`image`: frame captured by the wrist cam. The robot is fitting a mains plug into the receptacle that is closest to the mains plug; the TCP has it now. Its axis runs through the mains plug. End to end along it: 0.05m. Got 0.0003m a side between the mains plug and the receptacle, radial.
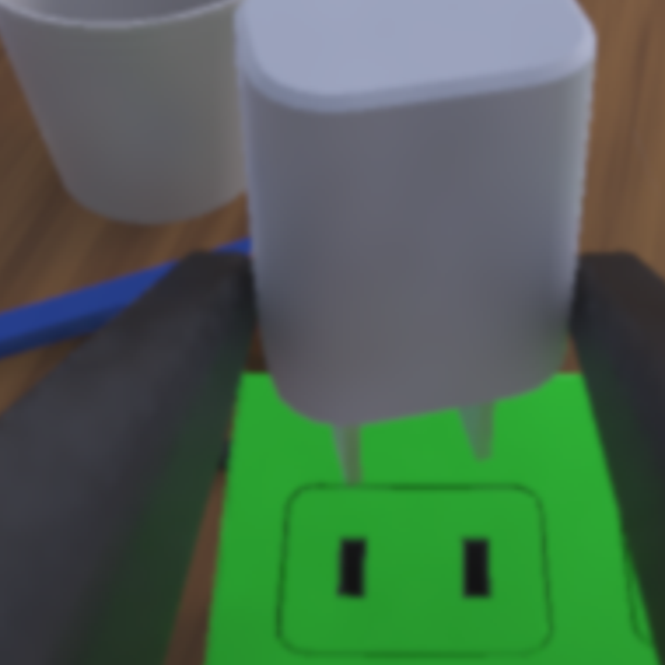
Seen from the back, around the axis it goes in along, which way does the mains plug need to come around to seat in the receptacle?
Clockwise
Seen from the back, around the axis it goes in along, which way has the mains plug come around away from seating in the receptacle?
Counterclockwise
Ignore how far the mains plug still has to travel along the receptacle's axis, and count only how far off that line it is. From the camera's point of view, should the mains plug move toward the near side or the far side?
Toward the near side.
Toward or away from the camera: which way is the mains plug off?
Away from the camera
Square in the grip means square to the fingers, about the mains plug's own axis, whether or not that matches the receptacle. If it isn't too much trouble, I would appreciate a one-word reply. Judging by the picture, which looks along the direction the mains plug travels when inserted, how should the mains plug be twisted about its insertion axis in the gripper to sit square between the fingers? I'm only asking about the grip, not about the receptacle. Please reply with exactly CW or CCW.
CW
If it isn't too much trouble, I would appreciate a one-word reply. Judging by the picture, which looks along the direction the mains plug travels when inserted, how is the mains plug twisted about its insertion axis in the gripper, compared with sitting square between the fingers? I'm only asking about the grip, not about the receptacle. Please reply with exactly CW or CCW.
CCW
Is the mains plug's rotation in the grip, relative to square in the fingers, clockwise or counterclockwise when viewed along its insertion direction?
Counterclockwise
